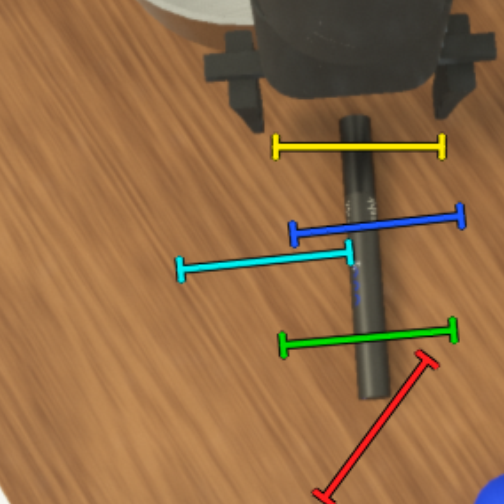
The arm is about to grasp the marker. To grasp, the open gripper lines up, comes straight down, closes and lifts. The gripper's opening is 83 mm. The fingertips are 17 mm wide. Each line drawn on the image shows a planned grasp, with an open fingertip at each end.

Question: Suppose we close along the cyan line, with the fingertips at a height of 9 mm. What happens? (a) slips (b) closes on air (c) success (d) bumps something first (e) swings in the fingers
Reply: d
